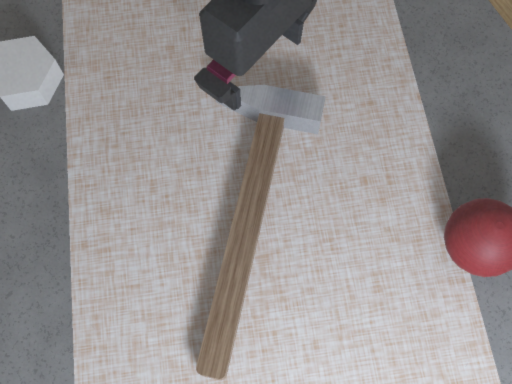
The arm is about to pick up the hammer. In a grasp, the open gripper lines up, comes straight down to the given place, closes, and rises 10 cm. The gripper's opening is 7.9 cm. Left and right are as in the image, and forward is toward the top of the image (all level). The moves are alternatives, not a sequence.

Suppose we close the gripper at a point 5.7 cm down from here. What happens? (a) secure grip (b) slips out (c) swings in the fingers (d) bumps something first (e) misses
a

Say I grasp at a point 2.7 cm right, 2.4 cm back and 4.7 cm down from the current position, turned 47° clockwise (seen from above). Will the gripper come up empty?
Yes.

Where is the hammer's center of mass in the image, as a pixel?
(274, 123)

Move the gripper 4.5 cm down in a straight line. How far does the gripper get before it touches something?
All the way

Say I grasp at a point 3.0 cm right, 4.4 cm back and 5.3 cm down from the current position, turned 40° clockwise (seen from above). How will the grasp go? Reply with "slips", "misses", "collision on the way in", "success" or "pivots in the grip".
collision on the way in

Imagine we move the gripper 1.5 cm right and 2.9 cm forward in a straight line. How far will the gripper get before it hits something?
All the way
